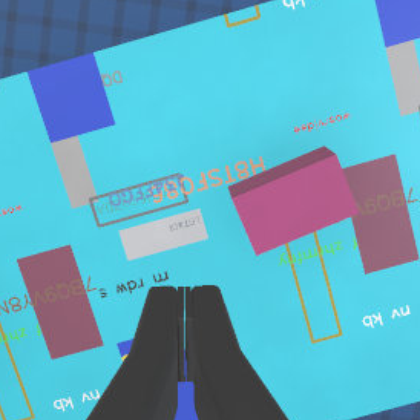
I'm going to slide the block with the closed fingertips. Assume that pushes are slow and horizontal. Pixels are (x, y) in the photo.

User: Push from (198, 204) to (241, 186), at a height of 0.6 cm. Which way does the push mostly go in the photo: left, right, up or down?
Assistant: right

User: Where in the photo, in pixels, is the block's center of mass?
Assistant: (291, 199)

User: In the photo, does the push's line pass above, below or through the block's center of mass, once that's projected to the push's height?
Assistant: Above it

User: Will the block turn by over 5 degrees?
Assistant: Yes
